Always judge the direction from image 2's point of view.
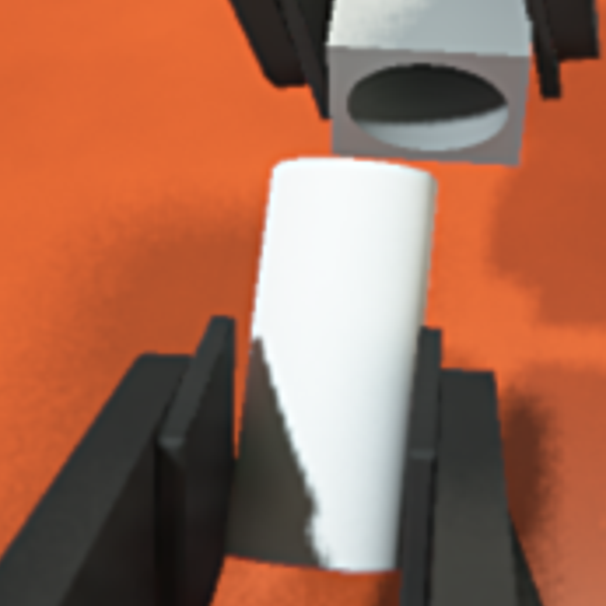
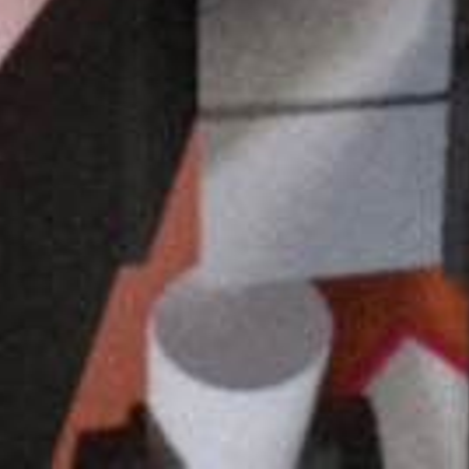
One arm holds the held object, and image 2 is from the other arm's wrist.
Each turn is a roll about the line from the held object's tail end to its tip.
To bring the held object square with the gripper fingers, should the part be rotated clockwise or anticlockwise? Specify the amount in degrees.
12.3° anticlockwise

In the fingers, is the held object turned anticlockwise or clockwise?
clockwise

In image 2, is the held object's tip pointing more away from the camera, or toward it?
toward
